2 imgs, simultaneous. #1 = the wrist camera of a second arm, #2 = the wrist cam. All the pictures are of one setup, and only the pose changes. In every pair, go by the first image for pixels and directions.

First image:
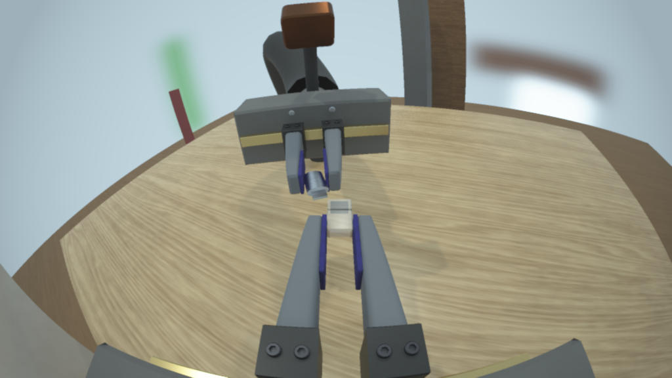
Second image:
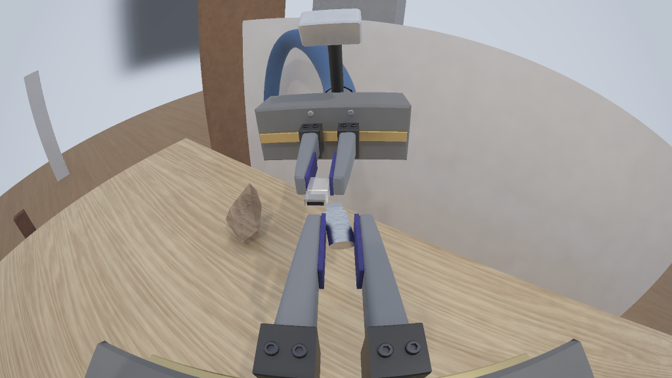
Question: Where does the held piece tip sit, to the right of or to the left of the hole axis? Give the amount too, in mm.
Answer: 10.3 mm left
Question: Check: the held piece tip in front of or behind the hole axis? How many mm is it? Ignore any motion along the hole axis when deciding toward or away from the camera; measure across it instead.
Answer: 1.4 mm in front
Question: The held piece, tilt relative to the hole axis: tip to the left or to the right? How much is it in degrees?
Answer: 13° right
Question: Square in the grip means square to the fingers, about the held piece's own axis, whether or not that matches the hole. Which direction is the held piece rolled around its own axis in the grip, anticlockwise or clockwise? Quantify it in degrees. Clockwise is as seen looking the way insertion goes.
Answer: 3° clockwise
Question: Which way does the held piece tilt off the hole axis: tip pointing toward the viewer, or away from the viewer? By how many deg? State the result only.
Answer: 6° toward
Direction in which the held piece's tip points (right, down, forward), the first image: [0.23, 0.48, -0.85]
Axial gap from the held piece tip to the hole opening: 2.2 mm

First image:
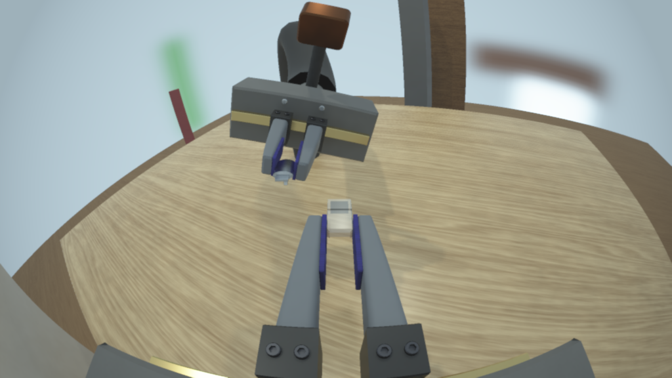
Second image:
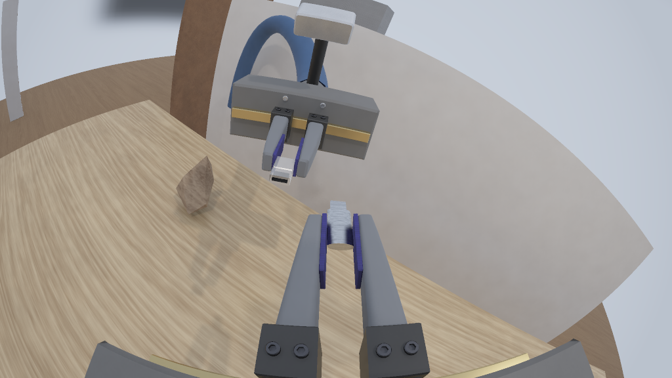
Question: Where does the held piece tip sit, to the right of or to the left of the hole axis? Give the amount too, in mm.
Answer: 33.9 mm left
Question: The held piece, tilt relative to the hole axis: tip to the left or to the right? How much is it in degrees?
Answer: 3° right
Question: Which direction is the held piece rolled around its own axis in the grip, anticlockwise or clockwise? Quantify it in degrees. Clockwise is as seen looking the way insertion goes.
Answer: 10° clockwise
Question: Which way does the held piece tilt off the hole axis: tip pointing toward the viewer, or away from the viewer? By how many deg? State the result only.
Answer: 9° toward
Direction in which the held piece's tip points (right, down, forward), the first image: [0.08, 0.45, -0.89]
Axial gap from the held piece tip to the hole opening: 16.0 mm

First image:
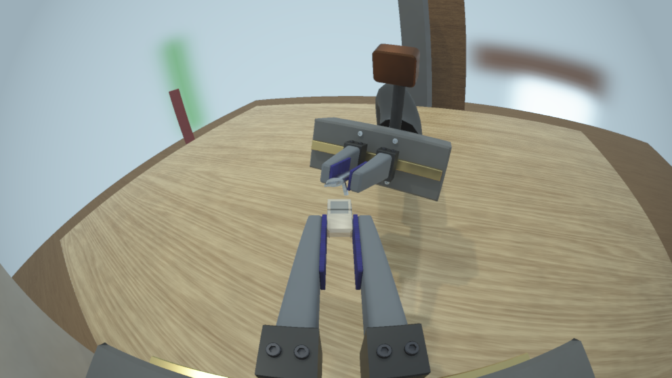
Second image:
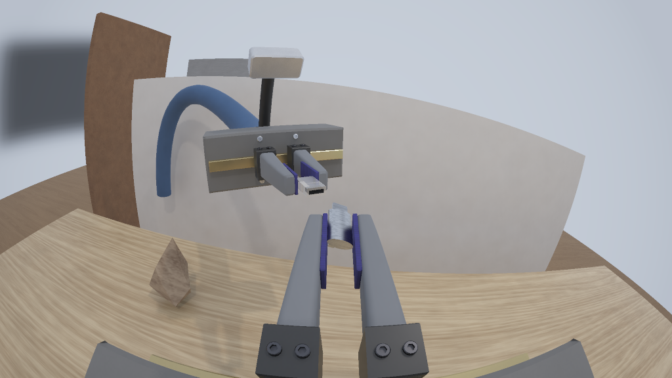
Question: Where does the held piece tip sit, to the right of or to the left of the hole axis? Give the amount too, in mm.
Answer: 5.4 mm left
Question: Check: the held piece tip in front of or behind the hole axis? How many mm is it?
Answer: 1.8 mm behind
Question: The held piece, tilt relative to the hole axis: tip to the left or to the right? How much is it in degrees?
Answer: 24° left
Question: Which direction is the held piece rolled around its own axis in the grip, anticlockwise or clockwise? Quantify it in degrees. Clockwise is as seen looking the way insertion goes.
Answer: 22° clockwise
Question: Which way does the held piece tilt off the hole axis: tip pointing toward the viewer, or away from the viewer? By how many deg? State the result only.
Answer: 17° toward
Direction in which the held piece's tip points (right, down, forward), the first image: [-0.41, 0.28, -0.87]
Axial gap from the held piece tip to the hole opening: 19.6 mm

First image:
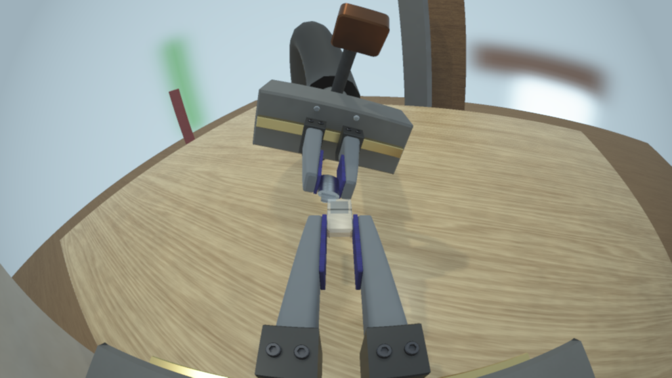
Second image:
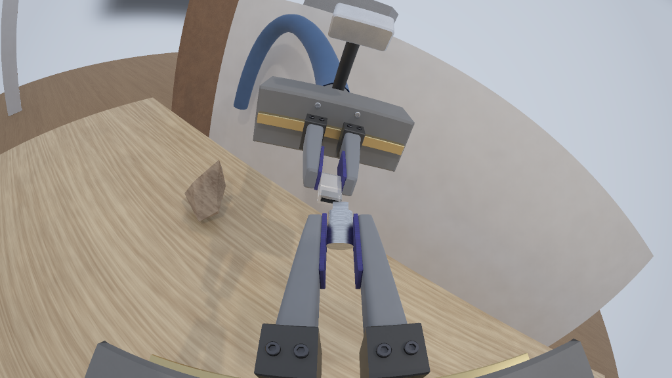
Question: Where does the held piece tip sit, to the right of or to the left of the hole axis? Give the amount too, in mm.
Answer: 6.0 mm left
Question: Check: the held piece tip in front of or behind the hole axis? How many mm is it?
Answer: 0.6 mm in front
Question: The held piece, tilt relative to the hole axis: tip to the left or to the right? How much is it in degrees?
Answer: 0°
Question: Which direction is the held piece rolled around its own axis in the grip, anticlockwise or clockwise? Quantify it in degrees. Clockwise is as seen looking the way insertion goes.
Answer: 0°
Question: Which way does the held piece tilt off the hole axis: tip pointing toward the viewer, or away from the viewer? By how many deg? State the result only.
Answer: 7° toward
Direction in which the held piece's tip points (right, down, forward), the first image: [0.00, 0.47, -0.88]
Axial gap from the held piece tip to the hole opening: 0.3 mm

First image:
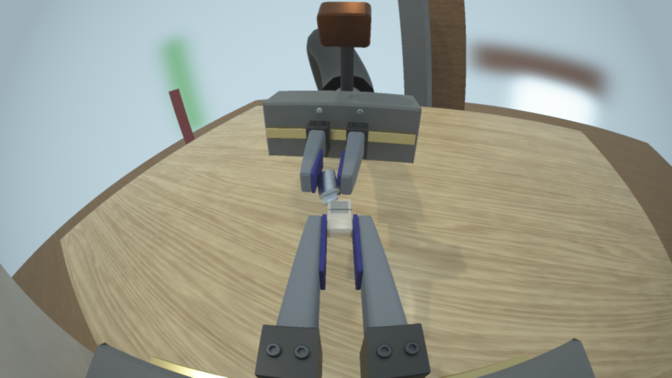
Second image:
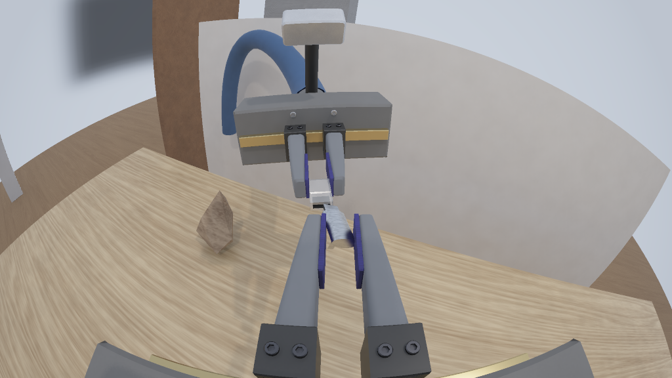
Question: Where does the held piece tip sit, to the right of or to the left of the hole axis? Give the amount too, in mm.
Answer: 4.4 mm left
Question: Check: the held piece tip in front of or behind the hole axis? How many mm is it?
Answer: 0.3 mm in front
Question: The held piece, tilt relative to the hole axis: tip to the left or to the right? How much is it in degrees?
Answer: 8° right
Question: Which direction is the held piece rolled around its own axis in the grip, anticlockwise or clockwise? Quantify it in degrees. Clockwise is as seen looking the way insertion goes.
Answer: 22° clockwise
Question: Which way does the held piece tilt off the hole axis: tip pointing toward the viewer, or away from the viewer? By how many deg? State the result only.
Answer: 0°
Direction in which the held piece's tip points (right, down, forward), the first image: [0.14, 0.57, -0.81]
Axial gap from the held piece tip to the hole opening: 0.7 mm

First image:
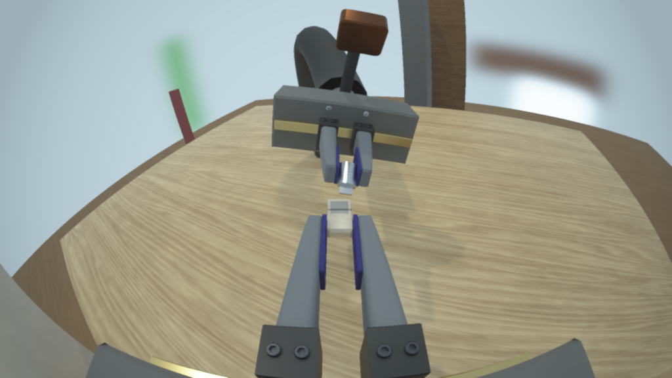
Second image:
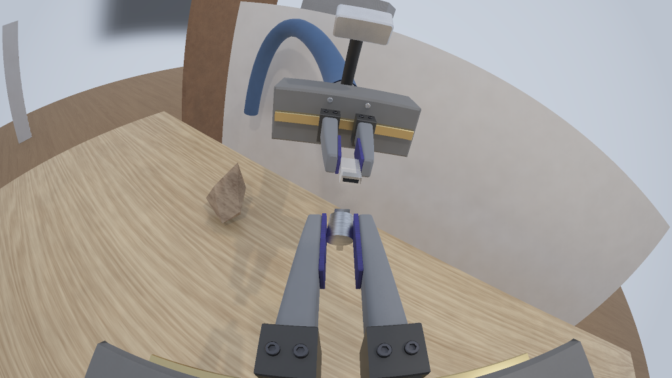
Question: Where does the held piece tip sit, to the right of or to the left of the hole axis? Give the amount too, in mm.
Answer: 3.7 mm right
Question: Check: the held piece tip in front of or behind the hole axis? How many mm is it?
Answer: 7.7 mm behind
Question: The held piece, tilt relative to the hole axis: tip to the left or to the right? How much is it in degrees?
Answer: 6° left
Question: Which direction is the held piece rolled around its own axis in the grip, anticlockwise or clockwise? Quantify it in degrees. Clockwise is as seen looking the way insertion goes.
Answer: 0°
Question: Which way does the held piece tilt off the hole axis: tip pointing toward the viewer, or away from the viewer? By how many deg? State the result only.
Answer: 10° away
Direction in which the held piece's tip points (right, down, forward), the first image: [-0.10, 0.70, -0.71]
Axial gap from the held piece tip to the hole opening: 18.5 mm
